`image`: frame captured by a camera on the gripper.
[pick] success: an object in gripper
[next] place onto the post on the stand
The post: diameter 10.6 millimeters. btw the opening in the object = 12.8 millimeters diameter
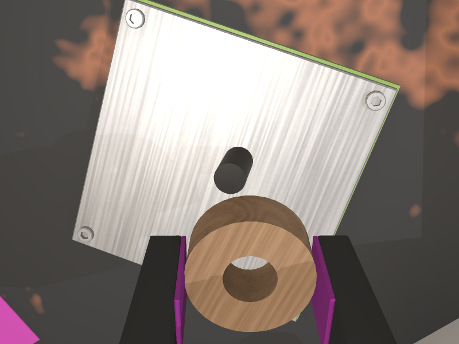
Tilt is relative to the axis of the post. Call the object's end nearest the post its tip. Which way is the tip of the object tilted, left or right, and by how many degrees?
Left, 9 degrees

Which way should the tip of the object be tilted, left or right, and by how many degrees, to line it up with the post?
Right, 9 degrees

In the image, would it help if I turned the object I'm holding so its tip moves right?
Yes

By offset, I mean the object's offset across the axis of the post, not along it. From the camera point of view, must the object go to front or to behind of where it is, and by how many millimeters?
To front, 2 mm

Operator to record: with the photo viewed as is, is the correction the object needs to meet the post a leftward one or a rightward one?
Leftward

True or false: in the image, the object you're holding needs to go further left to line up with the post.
True
